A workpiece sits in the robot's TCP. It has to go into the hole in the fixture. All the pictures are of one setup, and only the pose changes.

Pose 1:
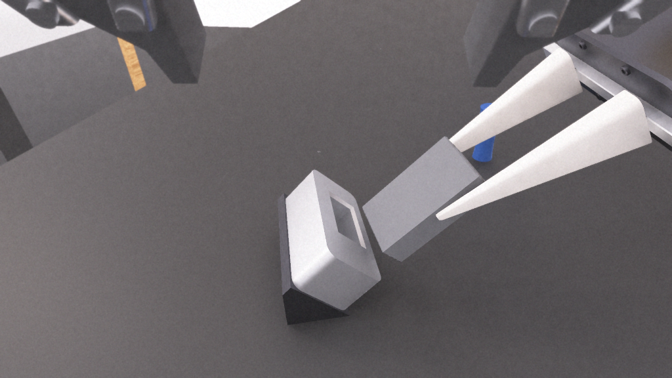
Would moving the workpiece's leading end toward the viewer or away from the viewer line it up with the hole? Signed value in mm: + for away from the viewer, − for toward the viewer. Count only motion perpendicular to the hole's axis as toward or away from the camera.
6.7

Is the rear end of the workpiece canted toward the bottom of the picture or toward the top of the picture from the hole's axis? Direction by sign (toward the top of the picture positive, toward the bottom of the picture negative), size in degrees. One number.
-2

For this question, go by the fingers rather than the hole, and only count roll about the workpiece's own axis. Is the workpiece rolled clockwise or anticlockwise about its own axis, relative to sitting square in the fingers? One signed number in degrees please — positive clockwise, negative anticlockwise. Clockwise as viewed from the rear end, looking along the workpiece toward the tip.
-10
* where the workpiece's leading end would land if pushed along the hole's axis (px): (366, 246)
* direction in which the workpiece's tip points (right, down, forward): [-0.70, 0.64, 0.31]
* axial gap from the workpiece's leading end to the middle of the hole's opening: 12.5 mm

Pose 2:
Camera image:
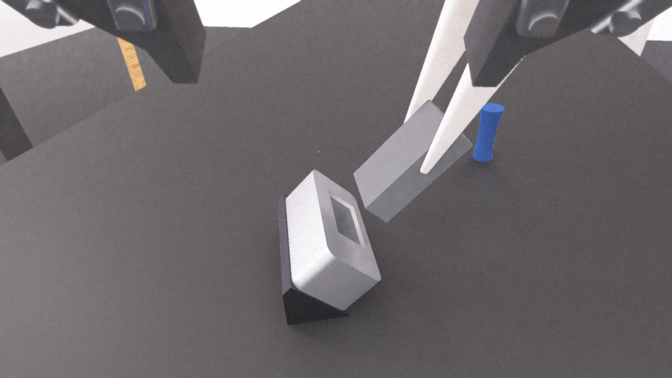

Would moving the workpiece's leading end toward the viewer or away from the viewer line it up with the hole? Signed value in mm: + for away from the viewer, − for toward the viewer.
-0.5

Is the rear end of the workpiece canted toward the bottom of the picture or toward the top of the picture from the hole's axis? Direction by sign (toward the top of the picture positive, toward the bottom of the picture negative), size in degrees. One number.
0

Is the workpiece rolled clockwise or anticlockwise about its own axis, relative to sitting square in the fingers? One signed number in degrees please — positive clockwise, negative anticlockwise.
0
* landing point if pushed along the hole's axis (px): (346, 218)
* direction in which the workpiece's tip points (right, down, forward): [-0.67, 0.66, 0.34]
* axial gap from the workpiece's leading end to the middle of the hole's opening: 21.0 mm

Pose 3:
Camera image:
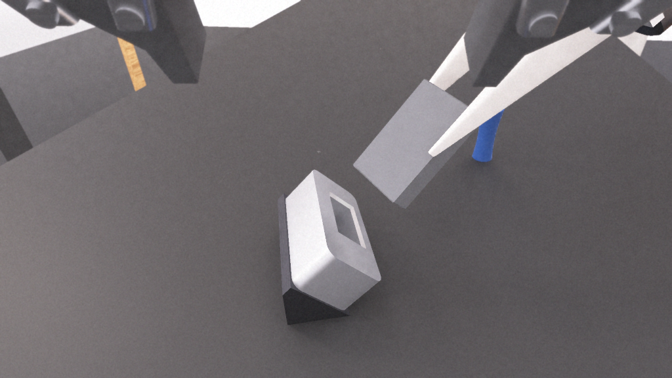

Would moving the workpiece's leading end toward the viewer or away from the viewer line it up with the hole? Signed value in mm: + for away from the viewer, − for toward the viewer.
3.2

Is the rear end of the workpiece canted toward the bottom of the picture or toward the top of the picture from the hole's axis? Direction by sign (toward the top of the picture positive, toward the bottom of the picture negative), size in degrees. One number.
6

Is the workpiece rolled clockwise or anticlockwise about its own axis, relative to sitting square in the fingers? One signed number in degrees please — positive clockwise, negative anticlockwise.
-28
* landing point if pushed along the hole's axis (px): (344, 219)
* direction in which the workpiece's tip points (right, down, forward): [-0.63, 0.76, 0.16]
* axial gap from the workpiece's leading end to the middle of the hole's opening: 31.6 mm

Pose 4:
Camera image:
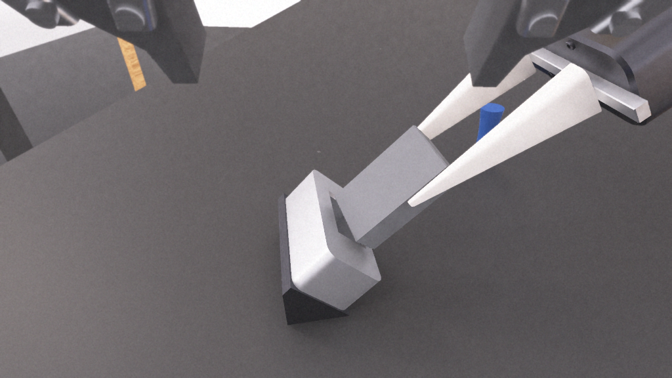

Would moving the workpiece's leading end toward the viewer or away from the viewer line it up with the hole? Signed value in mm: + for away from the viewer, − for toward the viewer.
7.3

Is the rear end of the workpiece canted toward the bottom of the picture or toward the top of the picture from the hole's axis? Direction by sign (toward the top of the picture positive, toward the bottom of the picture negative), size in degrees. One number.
-2

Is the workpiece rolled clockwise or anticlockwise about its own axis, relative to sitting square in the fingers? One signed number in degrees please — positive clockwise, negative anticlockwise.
-14
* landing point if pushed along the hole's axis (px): (348, 226)
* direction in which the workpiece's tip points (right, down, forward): [-0.70, 0.64, 0.31]
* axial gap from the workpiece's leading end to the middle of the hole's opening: 4.3 mm

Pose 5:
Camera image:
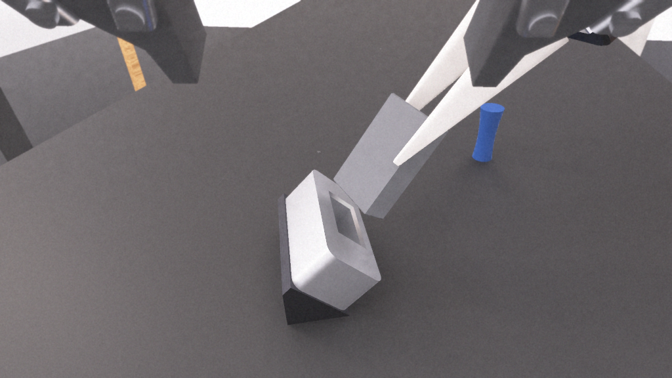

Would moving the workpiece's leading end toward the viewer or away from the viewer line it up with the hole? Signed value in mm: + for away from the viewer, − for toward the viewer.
-3.6

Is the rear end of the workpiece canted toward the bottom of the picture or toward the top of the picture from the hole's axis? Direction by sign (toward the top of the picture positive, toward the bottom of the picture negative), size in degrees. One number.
11

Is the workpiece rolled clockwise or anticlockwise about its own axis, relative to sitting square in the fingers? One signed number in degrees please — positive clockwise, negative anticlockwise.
-30
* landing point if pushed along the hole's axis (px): (343, 212)
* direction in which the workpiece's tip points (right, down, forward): [-0.55, 0.79, 0.27]
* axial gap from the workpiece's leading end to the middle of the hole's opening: 13.5 mm

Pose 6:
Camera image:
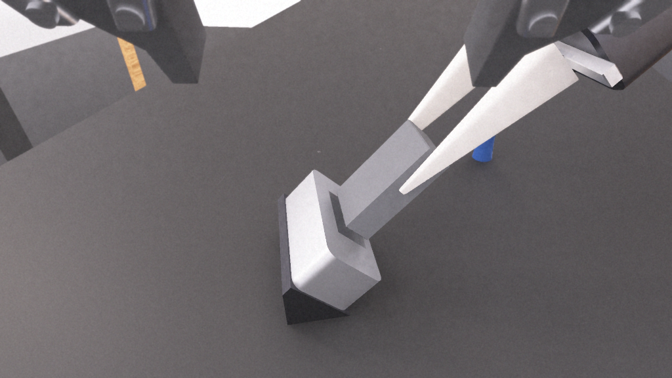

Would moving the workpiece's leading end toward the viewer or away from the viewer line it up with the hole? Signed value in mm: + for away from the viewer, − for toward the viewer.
0.0

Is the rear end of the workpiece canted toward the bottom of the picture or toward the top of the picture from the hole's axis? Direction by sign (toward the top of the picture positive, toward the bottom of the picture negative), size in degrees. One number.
0

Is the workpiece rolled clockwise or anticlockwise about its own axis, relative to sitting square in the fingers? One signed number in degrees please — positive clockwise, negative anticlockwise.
0
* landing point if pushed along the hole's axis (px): (346, 218)
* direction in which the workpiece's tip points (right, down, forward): [-0.67, 0.66, 0.34]
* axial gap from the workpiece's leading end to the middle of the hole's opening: 4.0 mm

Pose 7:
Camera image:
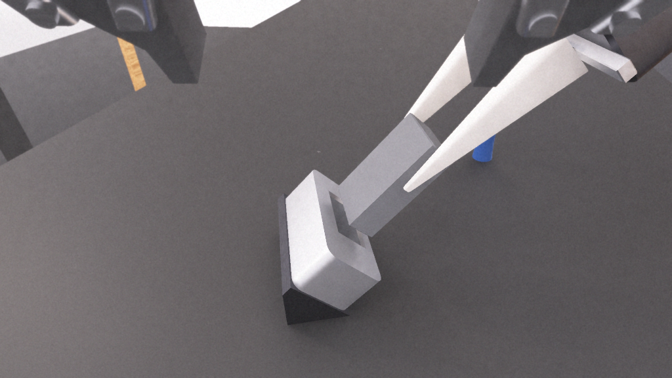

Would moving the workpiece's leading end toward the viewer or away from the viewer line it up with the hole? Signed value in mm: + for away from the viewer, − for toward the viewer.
3.3

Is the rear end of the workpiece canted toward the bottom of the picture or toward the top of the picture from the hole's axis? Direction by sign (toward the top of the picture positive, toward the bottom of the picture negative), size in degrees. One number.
1

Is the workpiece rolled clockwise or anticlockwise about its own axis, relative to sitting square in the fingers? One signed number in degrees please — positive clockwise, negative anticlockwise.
2
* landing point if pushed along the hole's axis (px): (345, 219)
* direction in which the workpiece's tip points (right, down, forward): [-0.65, 0.67, 0.37]
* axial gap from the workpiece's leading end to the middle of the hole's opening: 8.1 mm

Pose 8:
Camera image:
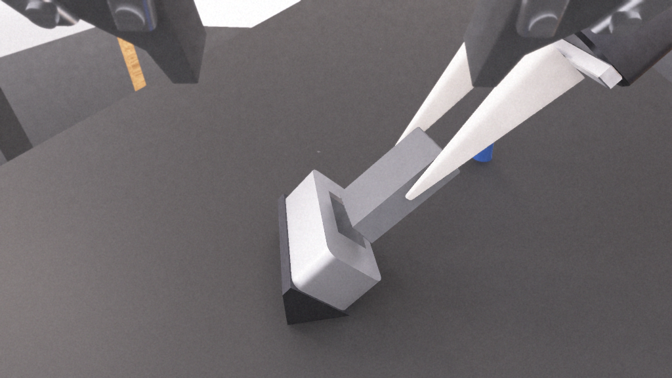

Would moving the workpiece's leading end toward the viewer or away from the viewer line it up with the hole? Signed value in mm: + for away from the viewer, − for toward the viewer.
4.0

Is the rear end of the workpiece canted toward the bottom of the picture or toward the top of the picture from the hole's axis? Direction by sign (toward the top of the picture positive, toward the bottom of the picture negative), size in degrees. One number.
-3

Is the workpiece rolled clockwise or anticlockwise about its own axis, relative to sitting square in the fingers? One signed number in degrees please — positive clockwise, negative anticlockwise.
1
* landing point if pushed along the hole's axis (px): (348, 223)
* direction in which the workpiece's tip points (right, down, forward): [-0.74, 0.64, 0.20]
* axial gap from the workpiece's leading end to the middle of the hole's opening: 5.8 mm
